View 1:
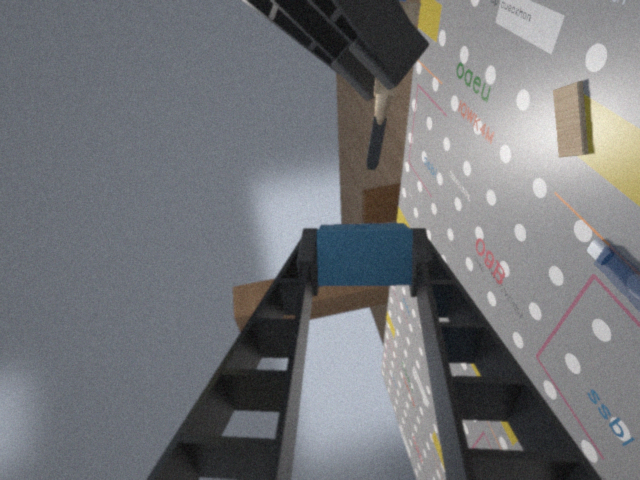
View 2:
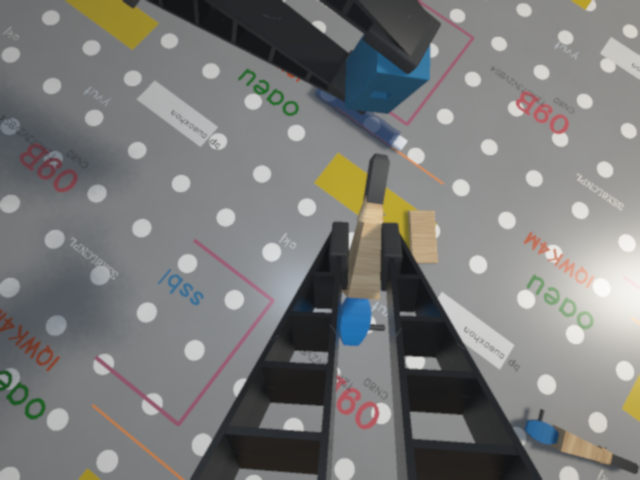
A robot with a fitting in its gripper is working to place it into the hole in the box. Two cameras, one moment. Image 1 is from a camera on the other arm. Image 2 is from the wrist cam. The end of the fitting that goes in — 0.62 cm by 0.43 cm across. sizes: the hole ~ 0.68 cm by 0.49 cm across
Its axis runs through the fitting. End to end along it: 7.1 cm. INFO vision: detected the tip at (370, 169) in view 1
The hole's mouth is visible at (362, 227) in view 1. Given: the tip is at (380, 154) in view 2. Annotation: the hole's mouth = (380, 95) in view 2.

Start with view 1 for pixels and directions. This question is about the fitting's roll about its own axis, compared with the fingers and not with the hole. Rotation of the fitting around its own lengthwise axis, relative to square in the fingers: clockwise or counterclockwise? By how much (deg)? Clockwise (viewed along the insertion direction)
Clockwise, 20 degrees
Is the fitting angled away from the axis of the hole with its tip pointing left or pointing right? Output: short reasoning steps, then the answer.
Tip at (370, 169)
50 mm back along its center line: (399, 12)
If it were straight, that would be at (369, 15)
The difference has a component of 29.3 px right
At about 3.14 px/mm, that's 29.3 / 3.14 = 9.3 mm
Its back end leans asin(9.3 / 50) = 11° that way, so its tip points left
=> Left
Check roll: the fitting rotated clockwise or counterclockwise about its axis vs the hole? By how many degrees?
Clockwise, 1 degree
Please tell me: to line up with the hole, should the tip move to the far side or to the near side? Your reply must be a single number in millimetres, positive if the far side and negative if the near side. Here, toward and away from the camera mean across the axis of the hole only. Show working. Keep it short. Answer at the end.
View 1: tip at (370, 169), hole at (362, 227)
View 2: tip at (380, 154), hole at (380, 95)
Let g be the gap along the axis, d the offset away from view 1's camera, and s the offset to the right in view 1
s ≈ 3.1 mm
In view 1 it looks 20.1 mm out along the axis: 0.99 g + 0.14 d = 20.1
In view 2 it looks 0.4 mm across the axis (right is positive): 0.9 d - 0.43 s = 0.4
Solving: g = 20.0 mm, d = 1.9 mm
=> -1.9
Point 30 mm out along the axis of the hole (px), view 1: (361, 139)
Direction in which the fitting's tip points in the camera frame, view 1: [-0.15, 0.96, 0.23]
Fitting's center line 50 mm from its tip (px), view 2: (358, 290)
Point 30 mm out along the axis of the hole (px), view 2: (379, 180)
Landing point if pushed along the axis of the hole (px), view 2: (381, 99)
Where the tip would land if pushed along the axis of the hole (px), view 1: (371, 226)
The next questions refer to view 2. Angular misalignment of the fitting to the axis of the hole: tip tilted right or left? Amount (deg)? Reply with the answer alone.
Right, 8 degrees
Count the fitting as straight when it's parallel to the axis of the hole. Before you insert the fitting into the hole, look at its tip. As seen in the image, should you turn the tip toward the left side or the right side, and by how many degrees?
The left side, 8 degrees
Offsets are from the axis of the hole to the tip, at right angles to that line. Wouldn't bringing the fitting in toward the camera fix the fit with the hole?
Yes
